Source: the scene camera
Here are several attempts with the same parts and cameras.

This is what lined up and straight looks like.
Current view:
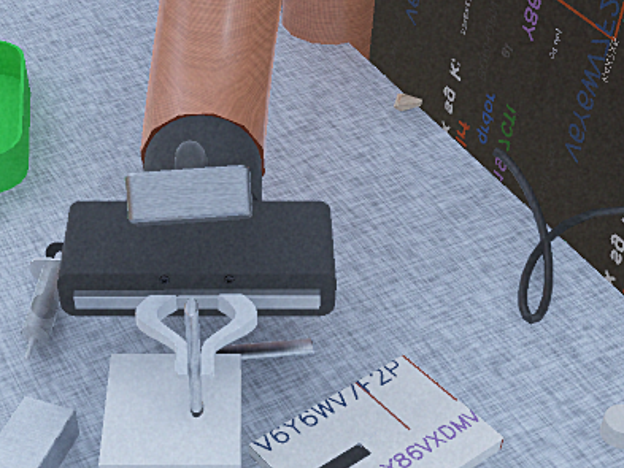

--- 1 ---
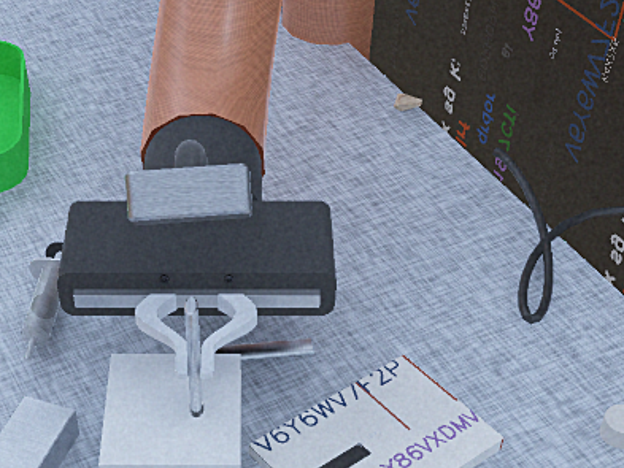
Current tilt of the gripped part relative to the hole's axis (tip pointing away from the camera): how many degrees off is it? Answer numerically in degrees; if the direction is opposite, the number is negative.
0
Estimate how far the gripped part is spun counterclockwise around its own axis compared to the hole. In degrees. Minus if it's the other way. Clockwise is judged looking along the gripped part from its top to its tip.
0
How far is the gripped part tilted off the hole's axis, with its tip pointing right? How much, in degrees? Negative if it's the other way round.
0
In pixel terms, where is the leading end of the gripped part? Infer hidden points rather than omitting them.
(196,403)
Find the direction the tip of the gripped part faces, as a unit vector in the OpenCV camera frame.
[-0.01, 0.65, 0.76]

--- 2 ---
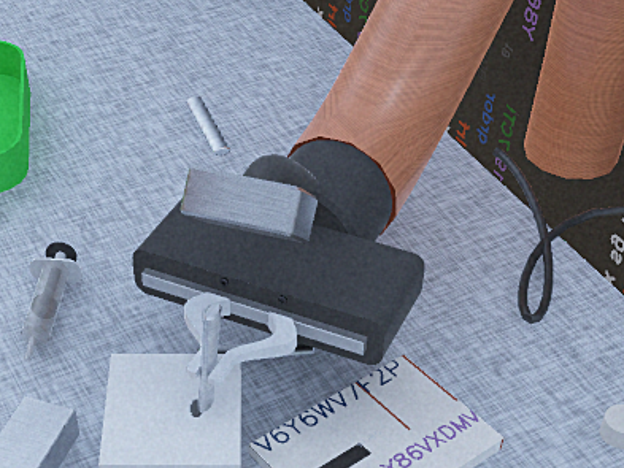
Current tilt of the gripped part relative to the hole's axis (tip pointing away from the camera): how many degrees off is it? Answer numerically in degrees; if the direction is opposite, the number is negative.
+2
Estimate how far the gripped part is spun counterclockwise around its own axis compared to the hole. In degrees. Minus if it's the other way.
-27
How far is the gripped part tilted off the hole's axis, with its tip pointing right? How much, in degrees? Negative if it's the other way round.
-5
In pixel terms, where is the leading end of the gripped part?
(205,405)
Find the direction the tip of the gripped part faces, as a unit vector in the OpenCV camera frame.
[-0.09, 0.62, 0.78]

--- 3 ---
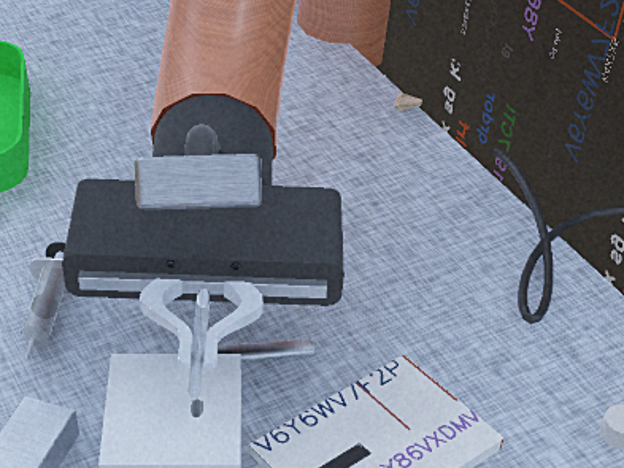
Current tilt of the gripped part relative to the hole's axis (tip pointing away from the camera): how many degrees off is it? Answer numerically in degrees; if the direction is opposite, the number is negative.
+4
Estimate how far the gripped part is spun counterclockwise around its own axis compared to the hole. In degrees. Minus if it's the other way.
-2
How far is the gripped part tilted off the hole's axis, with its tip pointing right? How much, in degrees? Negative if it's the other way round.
-6
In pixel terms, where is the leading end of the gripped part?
(194,390)
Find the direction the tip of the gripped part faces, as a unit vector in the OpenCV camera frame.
[-0.11, 0.59, 0.80]

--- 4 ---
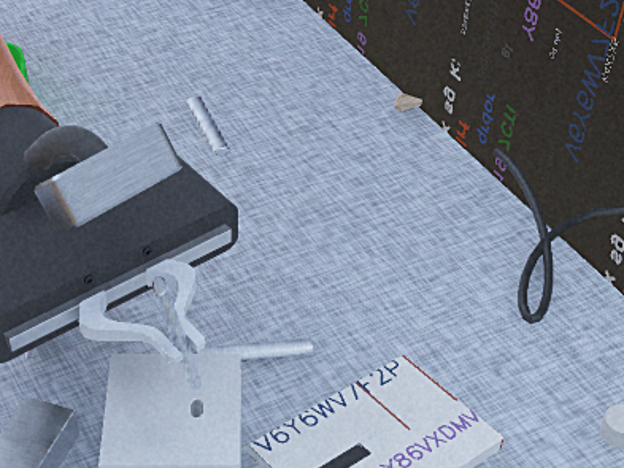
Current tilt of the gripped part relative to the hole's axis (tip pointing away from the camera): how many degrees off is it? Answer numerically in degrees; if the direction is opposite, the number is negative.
+3
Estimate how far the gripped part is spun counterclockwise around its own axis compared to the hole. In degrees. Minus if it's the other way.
+12
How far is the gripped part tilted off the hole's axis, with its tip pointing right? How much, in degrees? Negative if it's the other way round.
+11
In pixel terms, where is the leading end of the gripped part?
(195,382)
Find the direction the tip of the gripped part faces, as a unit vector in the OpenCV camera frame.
[0.18, 0.58, 0.79]

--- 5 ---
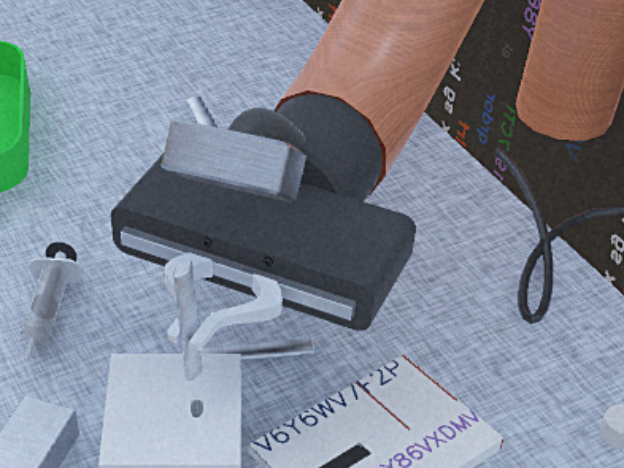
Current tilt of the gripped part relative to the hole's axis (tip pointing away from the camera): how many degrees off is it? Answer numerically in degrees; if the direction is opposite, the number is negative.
0
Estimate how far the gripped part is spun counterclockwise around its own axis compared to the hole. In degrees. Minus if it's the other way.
-32
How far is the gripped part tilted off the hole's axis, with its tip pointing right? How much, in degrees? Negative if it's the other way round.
+2
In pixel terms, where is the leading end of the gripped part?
(193,373)
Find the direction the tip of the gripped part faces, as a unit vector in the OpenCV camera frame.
[0.03, 0.65, 0.76]
